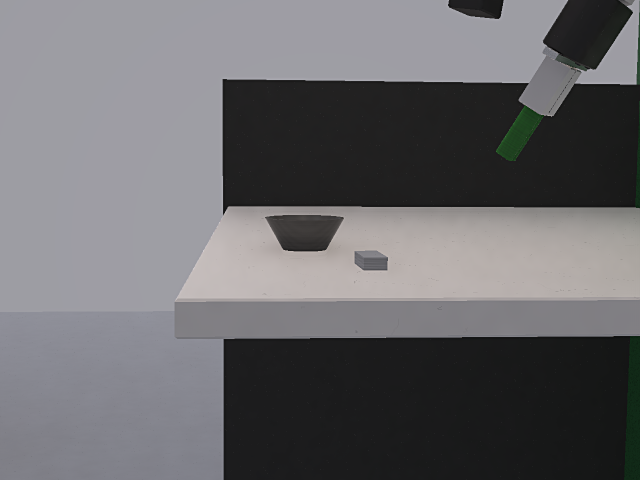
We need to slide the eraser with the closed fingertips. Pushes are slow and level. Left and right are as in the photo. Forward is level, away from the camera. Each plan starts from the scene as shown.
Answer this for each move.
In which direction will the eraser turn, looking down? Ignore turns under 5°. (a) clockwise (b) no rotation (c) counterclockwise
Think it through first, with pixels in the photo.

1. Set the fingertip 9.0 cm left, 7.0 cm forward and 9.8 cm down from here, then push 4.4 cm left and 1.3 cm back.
Center of mass: (370, 260)
Path: (395, 256) to (351, 257)
Looking along the push, its line passes 2.0 cm right of the center of mass.
Pushing on the right turns it counterclockwise.
Answer: c

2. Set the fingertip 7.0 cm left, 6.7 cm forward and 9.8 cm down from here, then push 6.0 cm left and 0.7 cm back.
Center of mass: (370, 260)
Path: (416, 256) to (354, 256)
Looking along the push, its line passes 2.0 cm right of the center of mass.
Pushing on the right turns it counterclockwise.
Answer: c

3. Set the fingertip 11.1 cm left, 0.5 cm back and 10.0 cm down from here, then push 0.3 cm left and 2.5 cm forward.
Center of mass: (370, 260)
Path: (379, 267) to (374, 263)
The line of the push goes through the center of mass.
That leaves almost no lever to turn it.
Answer: b
